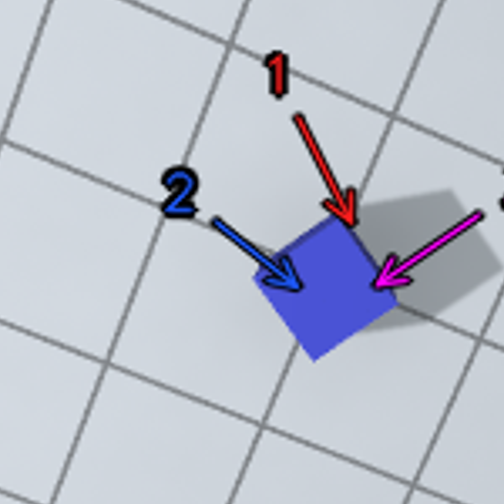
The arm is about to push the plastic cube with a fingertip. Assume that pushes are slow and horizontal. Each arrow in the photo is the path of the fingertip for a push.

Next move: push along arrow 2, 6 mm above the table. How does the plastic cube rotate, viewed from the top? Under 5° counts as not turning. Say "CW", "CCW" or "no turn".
CCW

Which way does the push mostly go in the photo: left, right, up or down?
right

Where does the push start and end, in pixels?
From (215, 221) to (296, 286)
